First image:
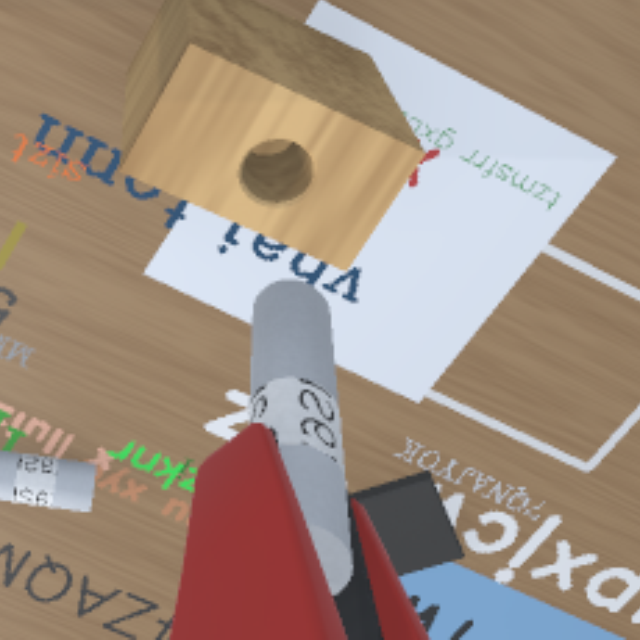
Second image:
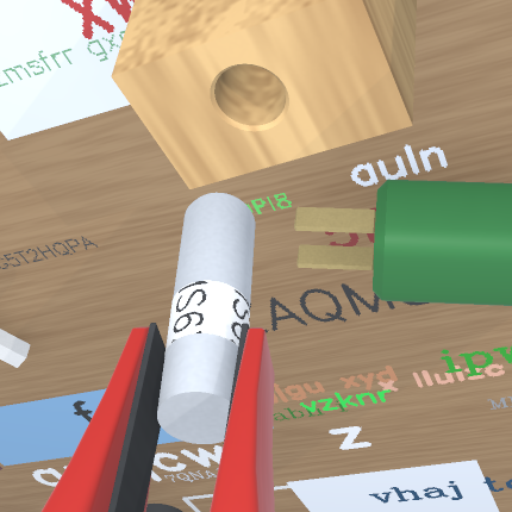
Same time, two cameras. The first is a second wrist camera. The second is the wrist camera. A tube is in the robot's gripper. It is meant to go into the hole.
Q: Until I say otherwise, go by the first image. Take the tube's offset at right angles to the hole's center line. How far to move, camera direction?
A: 1.8 mm toward the camera.
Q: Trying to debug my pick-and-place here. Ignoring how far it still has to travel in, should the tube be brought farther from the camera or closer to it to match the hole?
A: Closer
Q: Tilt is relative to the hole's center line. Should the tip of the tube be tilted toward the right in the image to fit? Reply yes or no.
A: no
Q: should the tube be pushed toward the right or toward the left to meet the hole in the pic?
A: toward the right
